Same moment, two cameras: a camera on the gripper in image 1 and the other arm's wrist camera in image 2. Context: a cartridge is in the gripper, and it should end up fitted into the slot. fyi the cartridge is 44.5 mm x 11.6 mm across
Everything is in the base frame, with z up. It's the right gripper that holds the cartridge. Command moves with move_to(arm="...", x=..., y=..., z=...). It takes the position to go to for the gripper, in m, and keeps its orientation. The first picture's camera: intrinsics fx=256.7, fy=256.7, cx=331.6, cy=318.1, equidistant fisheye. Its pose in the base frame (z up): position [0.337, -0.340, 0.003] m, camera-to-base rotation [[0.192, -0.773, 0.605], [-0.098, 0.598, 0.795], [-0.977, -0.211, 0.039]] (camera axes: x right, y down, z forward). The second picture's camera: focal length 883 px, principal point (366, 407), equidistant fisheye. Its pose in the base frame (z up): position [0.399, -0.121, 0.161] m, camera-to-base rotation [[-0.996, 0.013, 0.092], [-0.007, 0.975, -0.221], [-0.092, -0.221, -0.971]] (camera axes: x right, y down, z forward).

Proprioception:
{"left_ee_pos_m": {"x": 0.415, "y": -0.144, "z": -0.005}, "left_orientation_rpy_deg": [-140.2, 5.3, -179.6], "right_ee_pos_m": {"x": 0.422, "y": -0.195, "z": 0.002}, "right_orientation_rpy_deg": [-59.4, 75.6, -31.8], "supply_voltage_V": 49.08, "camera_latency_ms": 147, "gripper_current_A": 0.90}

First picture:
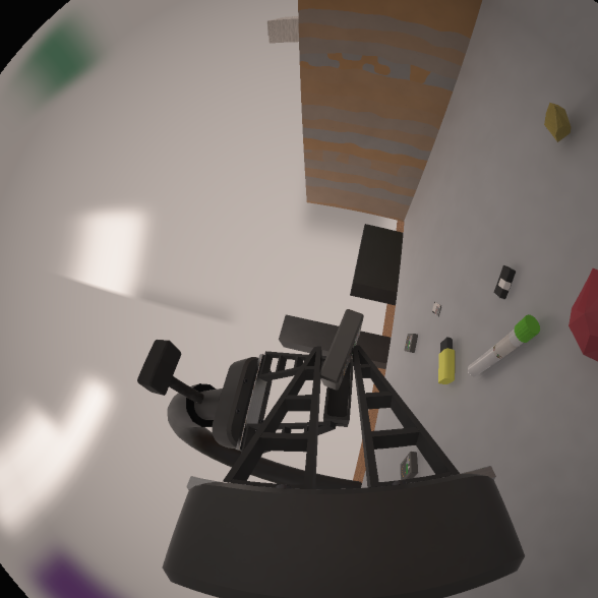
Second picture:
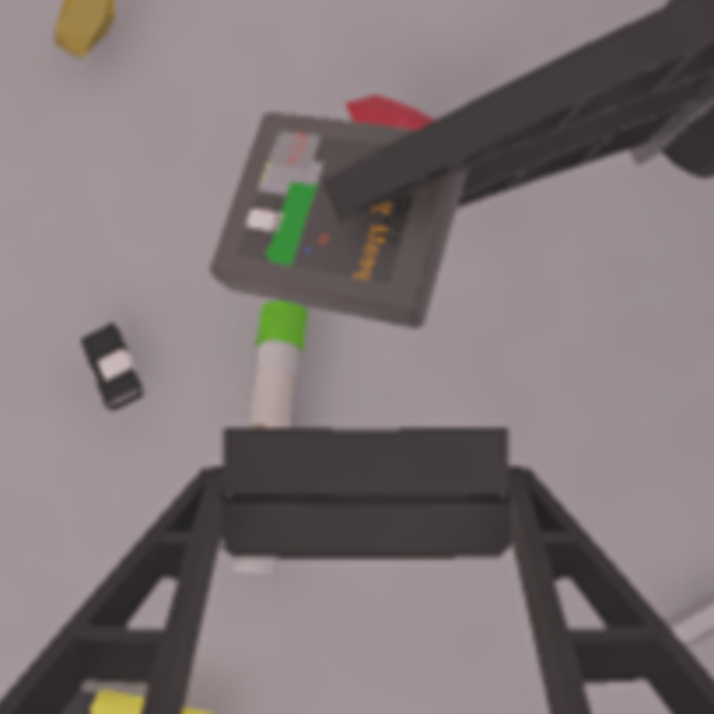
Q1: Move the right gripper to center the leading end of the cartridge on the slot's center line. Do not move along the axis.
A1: move_to(arm="right", x=0.411, y=-0.195, z=0.001)
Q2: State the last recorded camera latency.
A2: 147 ms
